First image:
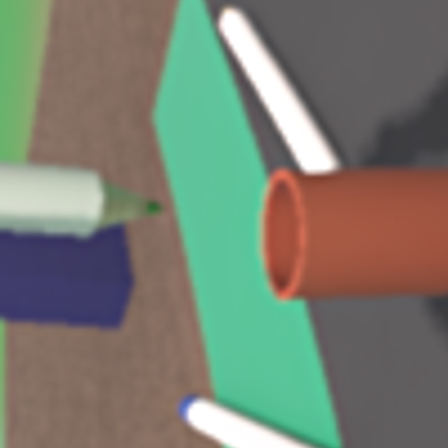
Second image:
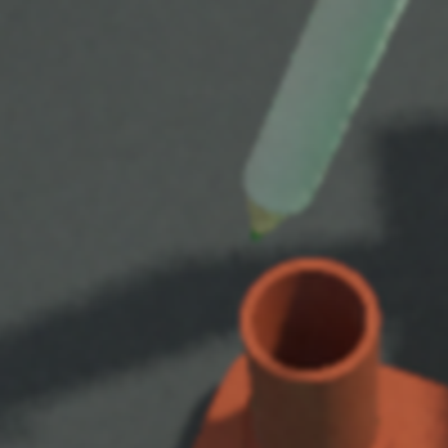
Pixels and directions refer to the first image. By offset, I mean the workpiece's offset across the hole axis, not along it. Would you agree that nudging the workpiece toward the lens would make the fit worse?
No

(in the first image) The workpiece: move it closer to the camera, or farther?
Closer

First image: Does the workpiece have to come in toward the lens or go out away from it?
in

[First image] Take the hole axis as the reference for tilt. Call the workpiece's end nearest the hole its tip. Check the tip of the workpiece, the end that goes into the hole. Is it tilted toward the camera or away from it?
Away from it

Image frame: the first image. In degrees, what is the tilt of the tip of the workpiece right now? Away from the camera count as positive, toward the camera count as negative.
+18°

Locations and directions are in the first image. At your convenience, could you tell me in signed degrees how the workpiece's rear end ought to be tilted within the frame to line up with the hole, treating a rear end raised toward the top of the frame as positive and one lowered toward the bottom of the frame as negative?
-4°

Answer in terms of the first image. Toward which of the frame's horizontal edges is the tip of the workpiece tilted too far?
Toward the bottom edge

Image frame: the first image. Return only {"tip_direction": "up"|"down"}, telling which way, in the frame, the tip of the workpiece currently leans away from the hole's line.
{"tip_direction": "down"}

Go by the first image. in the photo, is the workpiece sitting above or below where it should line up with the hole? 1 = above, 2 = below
1

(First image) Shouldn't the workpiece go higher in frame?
No

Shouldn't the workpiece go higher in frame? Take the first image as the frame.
No
